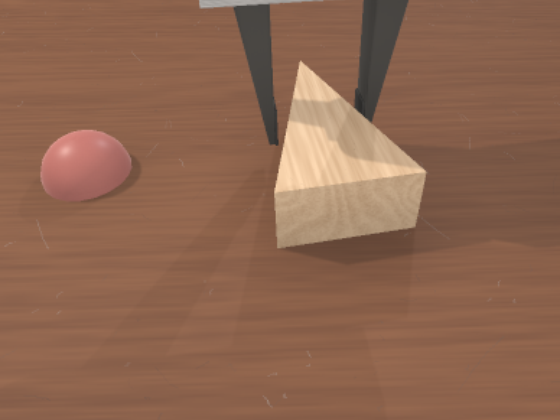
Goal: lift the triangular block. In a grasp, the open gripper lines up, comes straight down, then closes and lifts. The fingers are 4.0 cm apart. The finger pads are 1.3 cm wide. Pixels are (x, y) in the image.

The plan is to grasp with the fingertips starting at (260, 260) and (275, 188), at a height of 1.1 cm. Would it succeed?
No.
